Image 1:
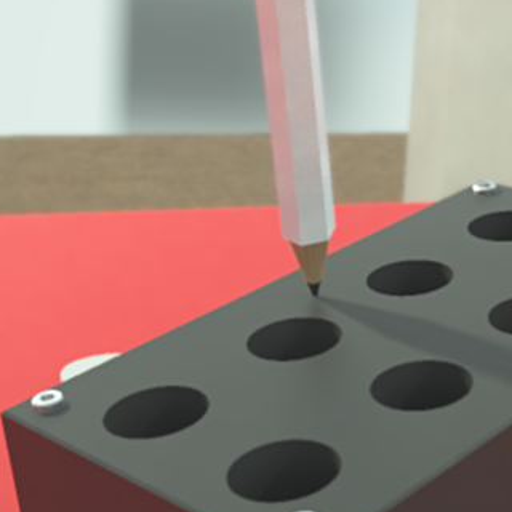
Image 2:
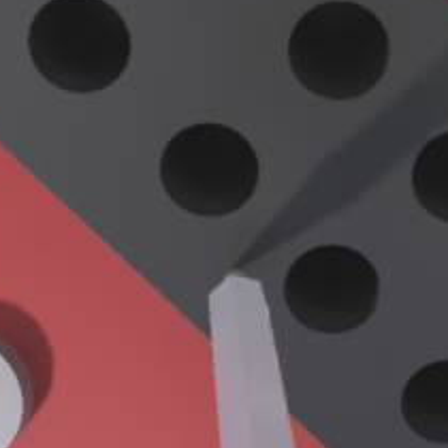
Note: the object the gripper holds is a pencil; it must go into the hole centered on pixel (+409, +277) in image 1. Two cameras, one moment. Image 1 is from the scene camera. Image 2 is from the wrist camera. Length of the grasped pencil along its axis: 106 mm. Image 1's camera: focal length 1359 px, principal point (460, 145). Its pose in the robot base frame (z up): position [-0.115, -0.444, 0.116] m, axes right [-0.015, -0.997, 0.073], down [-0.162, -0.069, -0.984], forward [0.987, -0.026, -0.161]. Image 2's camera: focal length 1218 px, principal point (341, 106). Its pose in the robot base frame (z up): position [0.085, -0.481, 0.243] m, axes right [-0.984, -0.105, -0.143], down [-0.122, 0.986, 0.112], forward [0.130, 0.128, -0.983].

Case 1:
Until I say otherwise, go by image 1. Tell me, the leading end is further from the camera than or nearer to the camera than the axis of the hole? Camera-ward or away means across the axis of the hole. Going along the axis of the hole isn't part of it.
nearer

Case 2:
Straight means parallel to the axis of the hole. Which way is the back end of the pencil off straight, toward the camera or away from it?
Toward the camera, by 8°.

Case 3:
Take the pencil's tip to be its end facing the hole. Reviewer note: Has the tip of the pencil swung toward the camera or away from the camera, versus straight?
The tip has swung 8° away from the camera.

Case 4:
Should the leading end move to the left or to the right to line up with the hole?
right

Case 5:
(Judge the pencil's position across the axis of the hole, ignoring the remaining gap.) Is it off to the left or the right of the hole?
left

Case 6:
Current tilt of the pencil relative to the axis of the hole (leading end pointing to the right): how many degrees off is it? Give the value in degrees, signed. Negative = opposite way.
-1

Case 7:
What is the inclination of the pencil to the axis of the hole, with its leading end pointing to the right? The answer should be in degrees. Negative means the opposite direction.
-1
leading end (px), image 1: (315, 294)
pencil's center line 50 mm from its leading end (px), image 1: (289, 40)
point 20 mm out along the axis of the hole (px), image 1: (401, 177)
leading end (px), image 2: (233, 270)
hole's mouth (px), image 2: (209, 170)
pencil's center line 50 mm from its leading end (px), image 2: (254, 417)
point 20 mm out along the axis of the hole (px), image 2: (196, 213)
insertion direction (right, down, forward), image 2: [-0.01, -0.27, 0.96]
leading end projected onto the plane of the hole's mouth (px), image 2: (233, 269)
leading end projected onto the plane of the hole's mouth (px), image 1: (315, 295)

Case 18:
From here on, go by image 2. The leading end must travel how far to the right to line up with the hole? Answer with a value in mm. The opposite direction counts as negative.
-7.9

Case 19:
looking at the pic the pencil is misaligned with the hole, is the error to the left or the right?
to the right

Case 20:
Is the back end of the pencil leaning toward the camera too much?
Yes
